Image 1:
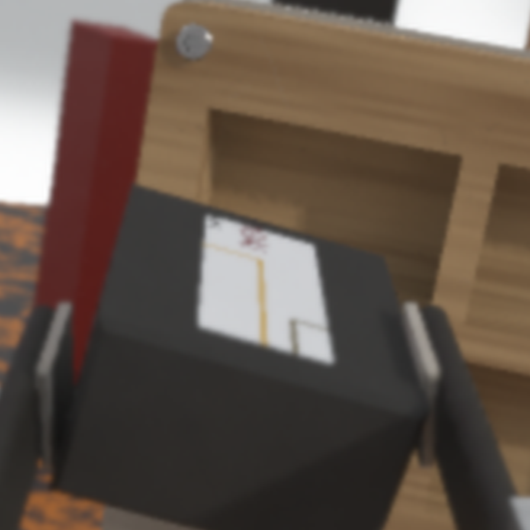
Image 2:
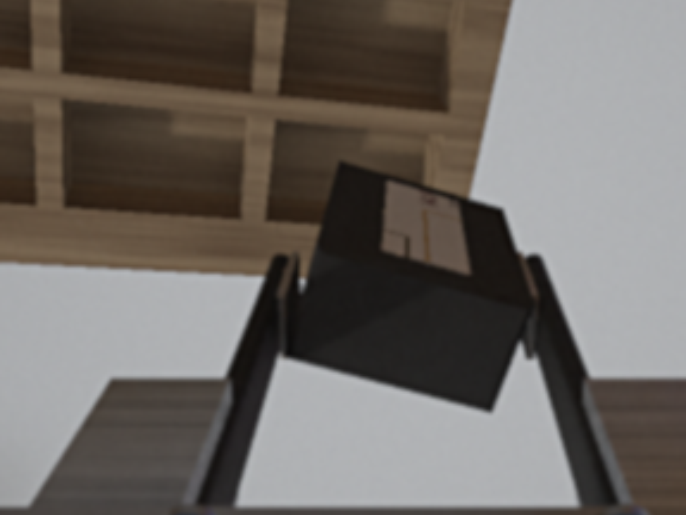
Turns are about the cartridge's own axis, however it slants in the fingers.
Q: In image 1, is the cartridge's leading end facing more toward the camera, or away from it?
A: away
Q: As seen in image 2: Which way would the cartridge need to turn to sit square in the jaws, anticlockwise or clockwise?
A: anticlockwise
